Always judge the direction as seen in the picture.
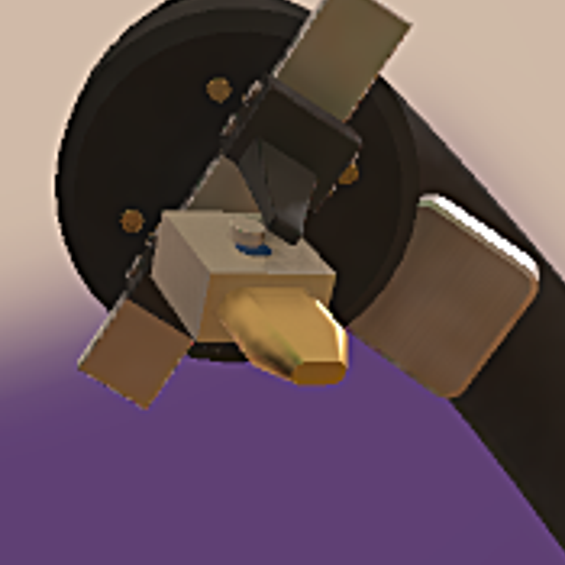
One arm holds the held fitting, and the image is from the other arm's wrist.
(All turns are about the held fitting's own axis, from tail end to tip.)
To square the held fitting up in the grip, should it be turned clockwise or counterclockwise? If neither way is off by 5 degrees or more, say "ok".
Clockwise
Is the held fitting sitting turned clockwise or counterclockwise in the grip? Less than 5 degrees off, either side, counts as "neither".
Counterclockwise
